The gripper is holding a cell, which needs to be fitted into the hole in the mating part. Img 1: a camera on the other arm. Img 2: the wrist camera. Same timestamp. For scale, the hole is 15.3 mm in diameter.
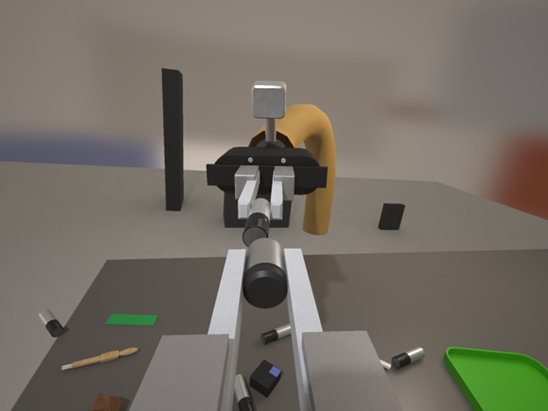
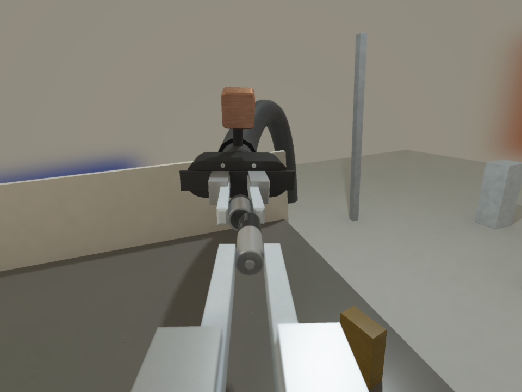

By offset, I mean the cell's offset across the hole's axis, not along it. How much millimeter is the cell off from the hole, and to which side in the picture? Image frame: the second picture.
6 mm to the right
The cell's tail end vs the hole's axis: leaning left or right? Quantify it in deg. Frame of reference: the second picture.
left, 3 deg
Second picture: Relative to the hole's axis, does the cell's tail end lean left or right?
left
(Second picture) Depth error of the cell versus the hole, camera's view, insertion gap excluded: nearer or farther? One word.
nearer
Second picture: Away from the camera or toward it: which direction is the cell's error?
Toward the camera.
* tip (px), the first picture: (255, 238)
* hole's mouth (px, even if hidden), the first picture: (264, 253)
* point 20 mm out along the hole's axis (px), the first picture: (264, 236)
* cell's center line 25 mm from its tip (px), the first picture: (258, 220)
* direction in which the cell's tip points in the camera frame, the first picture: [-0.02, 0.33, -0.94]
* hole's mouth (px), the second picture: (241, 219)
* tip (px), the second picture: (249, 222)
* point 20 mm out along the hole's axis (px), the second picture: (241, 232)
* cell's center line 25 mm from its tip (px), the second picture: (249, 239)
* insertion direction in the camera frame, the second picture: [-0.10, -0.31, 0.95]
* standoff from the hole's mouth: 12 mm
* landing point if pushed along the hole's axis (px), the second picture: (248, 215)
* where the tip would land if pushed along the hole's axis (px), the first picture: (254, 248)
